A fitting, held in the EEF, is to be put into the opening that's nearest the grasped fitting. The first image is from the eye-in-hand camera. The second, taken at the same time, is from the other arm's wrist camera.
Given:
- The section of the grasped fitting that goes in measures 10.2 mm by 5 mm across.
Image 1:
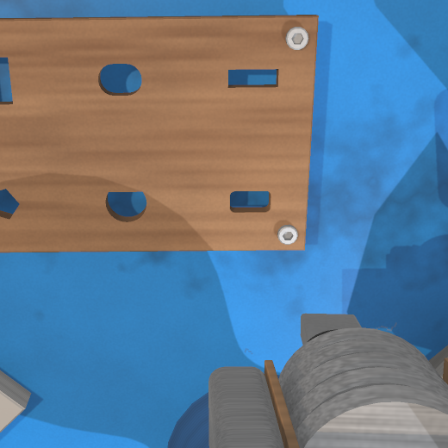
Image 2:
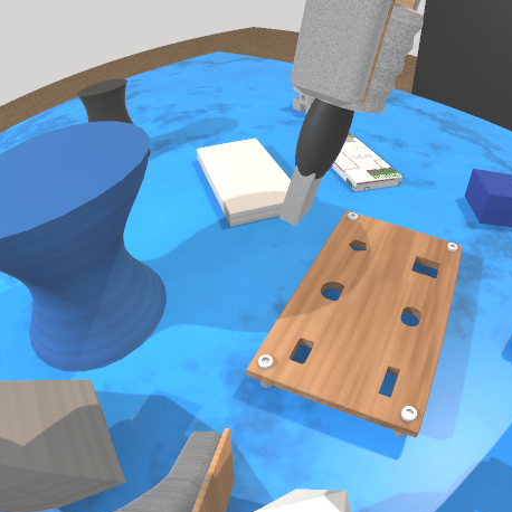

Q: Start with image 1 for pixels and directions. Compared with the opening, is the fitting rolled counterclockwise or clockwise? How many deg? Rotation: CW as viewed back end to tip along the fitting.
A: 0.2° counterclockwise
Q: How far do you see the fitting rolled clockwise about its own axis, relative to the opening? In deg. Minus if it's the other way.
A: -0.2
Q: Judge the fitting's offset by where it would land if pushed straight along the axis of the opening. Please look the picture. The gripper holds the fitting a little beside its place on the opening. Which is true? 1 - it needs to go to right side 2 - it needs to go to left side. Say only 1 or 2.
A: 2
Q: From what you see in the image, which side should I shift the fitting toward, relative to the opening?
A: The left
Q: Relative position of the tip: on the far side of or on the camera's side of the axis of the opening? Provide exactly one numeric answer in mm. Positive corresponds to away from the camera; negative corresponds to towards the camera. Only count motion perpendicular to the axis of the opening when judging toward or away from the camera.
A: 3.5
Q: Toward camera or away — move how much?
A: 3.5 mm toward the camera.
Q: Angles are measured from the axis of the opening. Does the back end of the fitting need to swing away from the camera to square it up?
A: Yes
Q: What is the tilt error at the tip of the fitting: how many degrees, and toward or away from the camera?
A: 14.8° away from the camera
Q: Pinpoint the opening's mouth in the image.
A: (250, 201)
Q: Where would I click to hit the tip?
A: (327, 325)
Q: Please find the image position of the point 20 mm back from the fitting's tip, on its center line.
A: (342, 363)
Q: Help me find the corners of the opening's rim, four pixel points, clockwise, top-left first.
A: (230, 191), (270, 191), (270, 212), (229, 212)
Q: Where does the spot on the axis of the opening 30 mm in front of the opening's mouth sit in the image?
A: (260, 244)
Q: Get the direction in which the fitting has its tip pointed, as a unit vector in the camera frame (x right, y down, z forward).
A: [0.09, -0.13, 0.99]
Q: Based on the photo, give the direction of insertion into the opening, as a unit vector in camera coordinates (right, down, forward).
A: [0.00, -0.36, 0.93]
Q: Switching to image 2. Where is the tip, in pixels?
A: (294, 213)
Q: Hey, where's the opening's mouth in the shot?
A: (302, 350)
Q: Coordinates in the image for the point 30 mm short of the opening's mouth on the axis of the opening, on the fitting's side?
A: (305, 294)
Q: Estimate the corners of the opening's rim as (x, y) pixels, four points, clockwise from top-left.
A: (300, 336), (315, 342), (303, 364), (288, 358)
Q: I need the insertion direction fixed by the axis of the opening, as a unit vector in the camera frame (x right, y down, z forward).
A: [-0.04, 0.64, 0.77]
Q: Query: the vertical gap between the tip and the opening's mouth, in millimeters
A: 67.0
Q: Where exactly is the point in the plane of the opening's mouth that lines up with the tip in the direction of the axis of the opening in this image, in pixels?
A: (290, 367)
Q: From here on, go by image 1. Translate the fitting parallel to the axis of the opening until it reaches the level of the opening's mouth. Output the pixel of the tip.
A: (281, 204)
